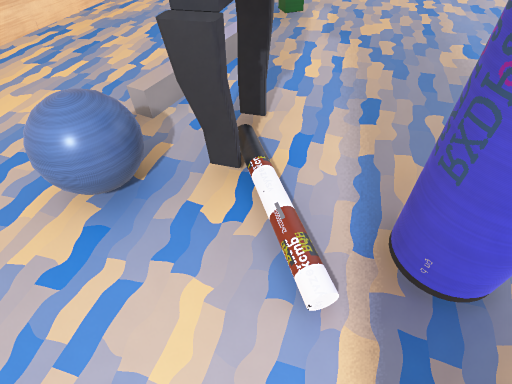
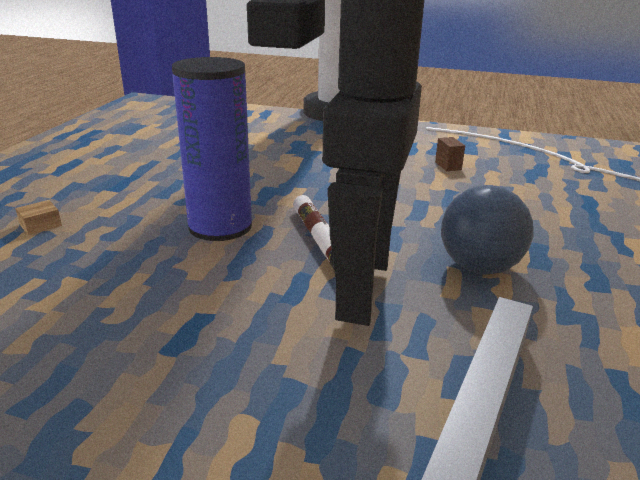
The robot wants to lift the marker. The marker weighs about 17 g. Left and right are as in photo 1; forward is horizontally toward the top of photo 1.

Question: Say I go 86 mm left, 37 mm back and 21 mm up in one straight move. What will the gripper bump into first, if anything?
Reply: The ball
